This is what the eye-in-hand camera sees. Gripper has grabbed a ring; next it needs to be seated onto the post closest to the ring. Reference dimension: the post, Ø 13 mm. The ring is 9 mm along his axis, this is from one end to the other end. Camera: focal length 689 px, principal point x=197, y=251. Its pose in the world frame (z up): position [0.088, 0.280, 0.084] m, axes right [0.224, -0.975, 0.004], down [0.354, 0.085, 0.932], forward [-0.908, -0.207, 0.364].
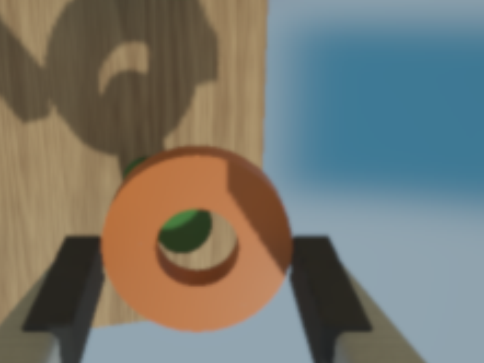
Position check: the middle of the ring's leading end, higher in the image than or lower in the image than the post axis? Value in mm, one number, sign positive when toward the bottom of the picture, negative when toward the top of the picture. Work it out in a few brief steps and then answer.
Leading end at x=197, y=233, post at x=184, y=226
Gap along the axis ≈ 6.2 mm
Pushed straight on, it lands at x=189, y=223
Its miss has a component of 2.2 px toward the top of the picture
Scale that way ≈ 4.33 px/mm
Offset = 2.2 / 4.33 = 0.5 mm
So: -0.5
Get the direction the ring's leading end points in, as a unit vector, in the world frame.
[-0.97, -0.22, -0.03]
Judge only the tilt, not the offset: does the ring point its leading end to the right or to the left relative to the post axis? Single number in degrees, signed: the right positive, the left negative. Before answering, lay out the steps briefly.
Leading end at x=197, y=233
10 mm back along its center line: x=197, y=251
If it were straight, that would be at x=211, y=249
The difference has a component of 13.5 px to the left
At about 4.9 px/mm, that's 13.5 / 4.9 = 2.8 mm
Its rear end leans asin(2.8 / 10) = 16° that way, so its leading end points to the right
So: 16
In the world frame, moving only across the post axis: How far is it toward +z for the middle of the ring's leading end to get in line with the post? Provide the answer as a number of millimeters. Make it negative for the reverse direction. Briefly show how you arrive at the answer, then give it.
Move to the right ≈ -1.1 mm, along [-0.05, -1.00, 0.00]
Move toward the bottom of the picture ≈ 0.5 mm, along [0.00, 0.00, 1.00]
z: -1.1 × 0.0 + 0.5 × 1.0 = 0.5 mm
So: 0.5
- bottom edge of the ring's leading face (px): x=197, y=312
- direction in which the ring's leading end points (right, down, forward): [0.00, -0.39, 0.92]
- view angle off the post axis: 24°
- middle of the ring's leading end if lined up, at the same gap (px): x=192, y=235
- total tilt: 16°
